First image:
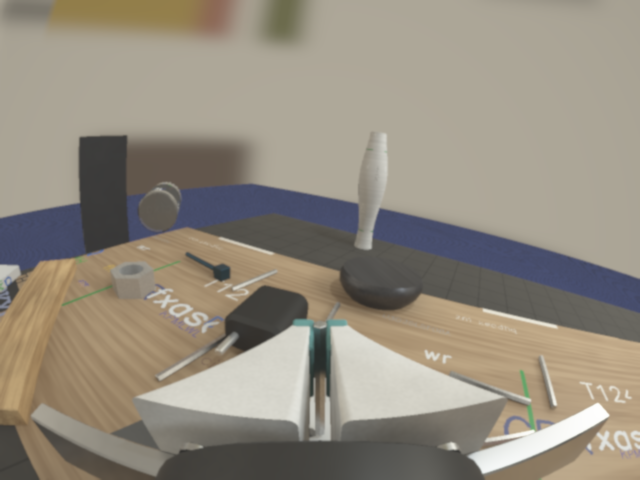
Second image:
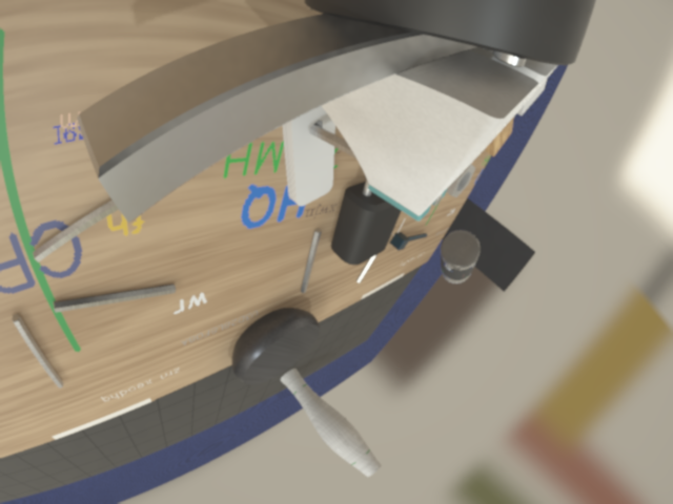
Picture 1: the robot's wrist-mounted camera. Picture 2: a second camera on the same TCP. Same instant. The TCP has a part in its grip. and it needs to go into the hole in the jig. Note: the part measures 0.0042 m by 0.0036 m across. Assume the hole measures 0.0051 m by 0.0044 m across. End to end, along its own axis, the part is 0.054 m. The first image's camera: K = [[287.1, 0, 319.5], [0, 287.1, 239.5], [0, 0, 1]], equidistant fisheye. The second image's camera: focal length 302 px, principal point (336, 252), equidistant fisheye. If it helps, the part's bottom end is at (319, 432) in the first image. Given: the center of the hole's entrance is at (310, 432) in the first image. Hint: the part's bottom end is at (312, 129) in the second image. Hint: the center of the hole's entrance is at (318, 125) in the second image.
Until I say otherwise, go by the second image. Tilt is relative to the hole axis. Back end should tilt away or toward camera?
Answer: toward
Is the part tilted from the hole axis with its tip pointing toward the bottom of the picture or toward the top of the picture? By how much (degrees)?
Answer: 3.9° down
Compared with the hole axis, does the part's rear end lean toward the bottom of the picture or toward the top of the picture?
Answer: Up
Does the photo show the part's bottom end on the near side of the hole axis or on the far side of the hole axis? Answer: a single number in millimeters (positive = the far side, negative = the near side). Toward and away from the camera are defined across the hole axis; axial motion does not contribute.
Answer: -3.0
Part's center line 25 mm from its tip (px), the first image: (319, 391)
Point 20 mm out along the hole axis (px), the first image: (315, 402)
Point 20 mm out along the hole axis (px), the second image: (354, 147)
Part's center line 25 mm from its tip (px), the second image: (365, 156)
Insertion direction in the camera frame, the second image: [-0.65, -0.62, 0.44]
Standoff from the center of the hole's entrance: 1.4 mm
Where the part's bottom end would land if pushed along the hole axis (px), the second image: (310, 127)
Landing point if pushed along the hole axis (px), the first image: (319, 434)
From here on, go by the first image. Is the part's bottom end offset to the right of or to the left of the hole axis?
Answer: Right
